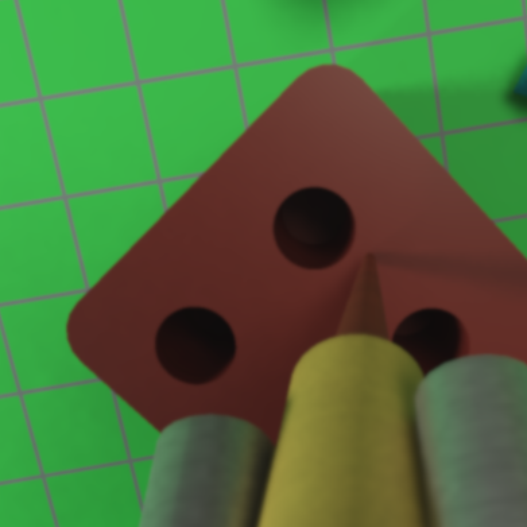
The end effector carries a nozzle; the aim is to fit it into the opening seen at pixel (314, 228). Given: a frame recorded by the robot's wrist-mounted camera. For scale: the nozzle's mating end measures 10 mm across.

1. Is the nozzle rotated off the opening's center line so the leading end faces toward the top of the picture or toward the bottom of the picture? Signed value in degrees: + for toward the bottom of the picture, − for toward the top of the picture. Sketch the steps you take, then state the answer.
Leading end at [369, 257]
50 mm back along its center line: [353, 446]
If it were straight, that would be at [403, 320]
The difference has a component of 132.3 px toward the bottom of the picture
At about 8.53 px/mm, that's 132.3 / 8.53 = 15.5 mm
Its tail end leans asin(15.5 / 50) = 18° that way, so its leading end points toward the top of the picture
Final answer: -18

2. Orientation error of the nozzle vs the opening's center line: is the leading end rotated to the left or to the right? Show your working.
Leading end at [369, 257]
50 mm back along its center line: [353, 446]
If it were straight, that would be at [403, 320]
The difference has a component of 46.9 px to the left
At about 8.89 px/mm, that's 46.9 / 8.89 = 5.3 mm
Its tail end leans asin(5.3 / 50) = 6° that way, so its leading end points to the right
Final answer: right

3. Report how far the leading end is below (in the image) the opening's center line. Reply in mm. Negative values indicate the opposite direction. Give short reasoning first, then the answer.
Leading end at [369, 257], opening at [314, 228]
Gap along the axis ≈ 0.5 mm
Pushed straight in, it lands at [369, 257]
Its miss has a component of 28.8 px toward the bottom of the picture
Scale that way ≈ 5.75 px/mm
Offset = 28.8 / 5.75 = 5.0 mm
Final answer: 5.0
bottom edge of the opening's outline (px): [315, 269]
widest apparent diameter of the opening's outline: 83 px
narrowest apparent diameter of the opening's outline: 82 px
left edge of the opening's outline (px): [273, 228]
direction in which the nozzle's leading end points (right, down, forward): [0.06, -0.51, 0.86]
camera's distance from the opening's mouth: 12.9 cm
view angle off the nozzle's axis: 26 deg
